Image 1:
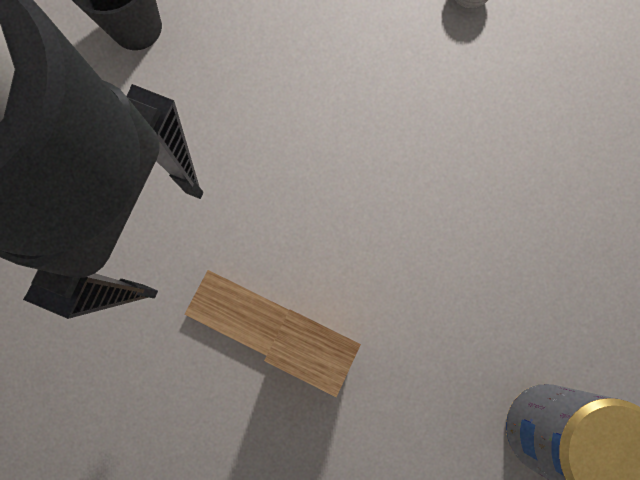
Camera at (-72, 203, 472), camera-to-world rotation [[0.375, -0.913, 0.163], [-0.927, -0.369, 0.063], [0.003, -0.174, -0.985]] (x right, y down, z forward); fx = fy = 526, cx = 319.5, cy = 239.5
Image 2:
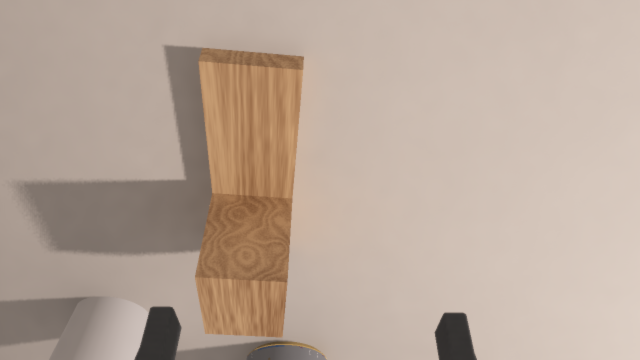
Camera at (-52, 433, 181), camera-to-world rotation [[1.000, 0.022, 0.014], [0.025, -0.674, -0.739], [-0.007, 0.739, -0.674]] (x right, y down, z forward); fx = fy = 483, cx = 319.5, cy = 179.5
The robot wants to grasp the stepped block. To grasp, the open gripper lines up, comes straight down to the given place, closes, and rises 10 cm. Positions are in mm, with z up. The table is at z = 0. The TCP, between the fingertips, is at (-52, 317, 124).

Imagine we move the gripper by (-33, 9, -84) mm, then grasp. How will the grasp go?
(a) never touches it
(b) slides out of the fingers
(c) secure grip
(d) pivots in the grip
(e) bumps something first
a

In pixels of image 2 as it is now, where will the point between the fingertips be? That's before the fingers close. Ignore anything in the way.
(222, 89)

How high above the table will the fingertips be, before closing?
40 mm

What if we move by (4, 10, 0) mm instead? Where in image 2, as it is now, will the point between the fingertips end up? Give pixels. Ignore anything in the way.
(327, 300)
